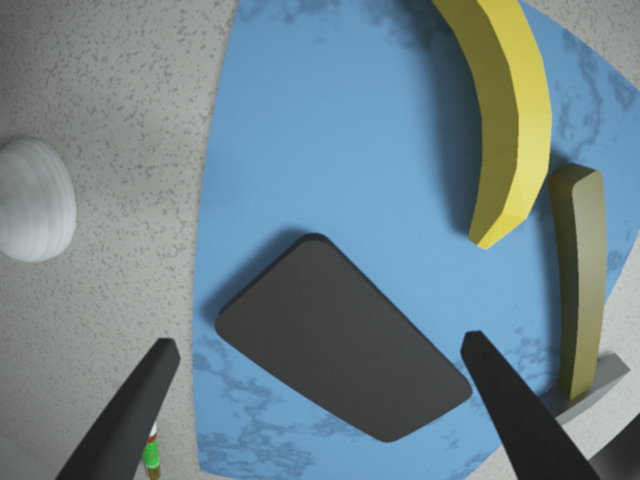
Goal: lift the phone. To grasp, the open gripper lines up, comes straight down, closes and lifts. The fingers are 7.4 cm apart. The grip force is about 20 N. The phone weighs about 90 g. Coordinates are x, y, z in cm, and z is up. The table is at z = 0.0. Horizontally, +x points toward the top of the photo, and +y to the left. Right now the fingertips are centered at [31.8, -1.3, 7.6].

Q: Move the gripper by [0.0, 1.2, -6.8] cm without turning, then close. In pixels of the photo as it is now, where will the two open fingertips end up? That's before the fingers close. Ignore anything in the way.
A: [208, 245] and [374, 242]

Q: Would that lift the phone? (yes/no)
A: no
